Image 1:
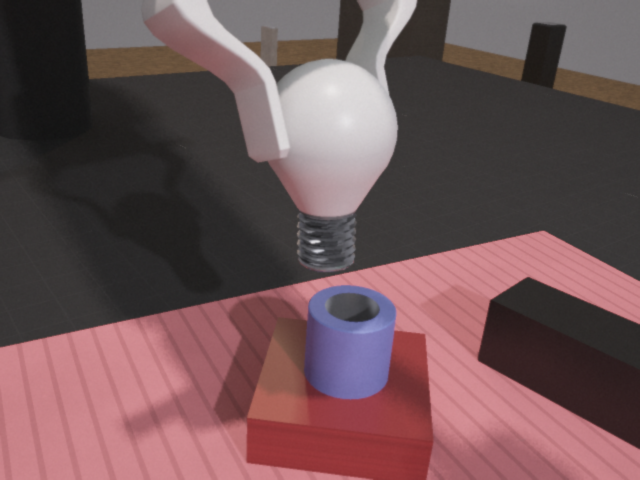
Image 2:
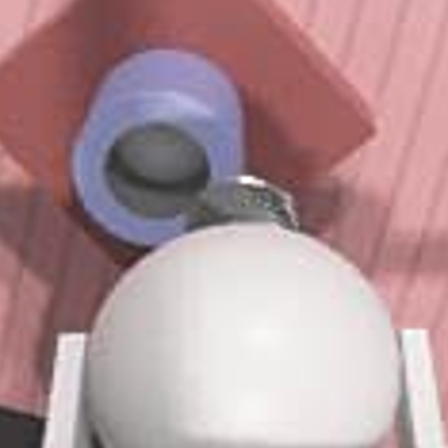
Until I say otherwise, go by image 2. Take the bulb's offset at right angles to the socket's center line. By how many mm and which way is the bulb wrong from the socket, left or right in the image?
13.9 mm right

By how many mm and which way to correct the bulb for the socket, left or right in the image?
13.9 mm left

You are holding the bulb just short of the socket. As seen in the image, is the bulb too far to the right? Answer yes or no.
Yes

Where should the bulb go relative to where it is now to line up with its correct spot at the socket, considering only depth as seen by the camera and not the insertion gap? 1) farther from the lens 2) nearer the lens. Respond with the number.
1

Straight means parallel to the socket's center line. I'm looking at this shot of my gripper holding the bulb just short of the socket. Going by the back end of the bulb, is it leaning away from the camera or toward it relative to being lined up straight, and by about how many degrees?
Away from the camera, 4°

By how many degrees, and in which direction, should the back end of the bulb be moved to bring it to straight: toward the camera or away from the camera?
4°, toward the camera
